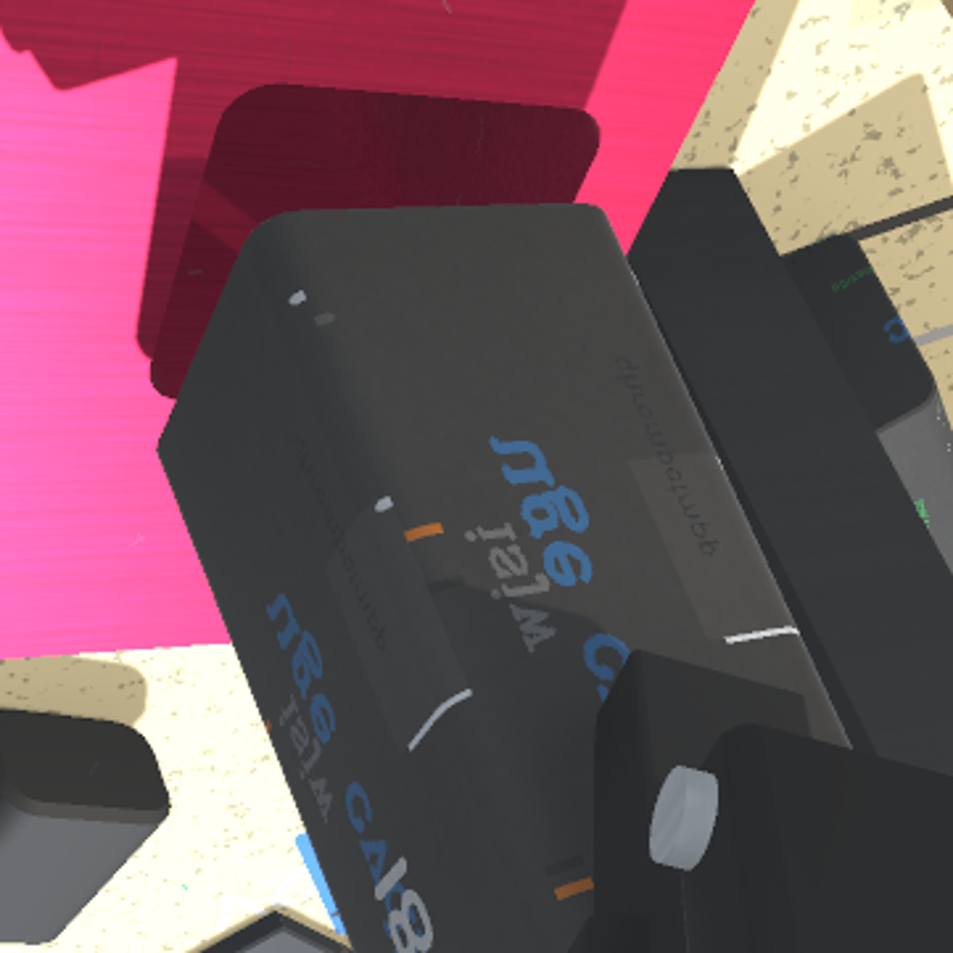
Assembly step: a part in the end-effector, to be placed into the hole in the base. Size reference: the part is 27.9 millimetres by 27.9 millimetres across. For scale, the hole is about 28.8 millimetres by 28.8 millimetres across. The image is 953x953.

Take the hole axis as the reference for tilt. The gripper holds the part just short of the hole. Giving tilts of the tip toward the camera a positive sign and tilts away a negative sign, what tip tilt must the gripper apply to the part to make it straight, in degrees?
-9.6°

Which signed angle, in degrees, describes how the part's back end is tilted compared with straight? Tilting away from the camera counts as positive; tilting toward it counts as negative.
+9.6°

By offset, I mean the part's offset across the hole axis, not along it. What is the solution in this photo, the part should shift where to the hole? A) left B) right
B
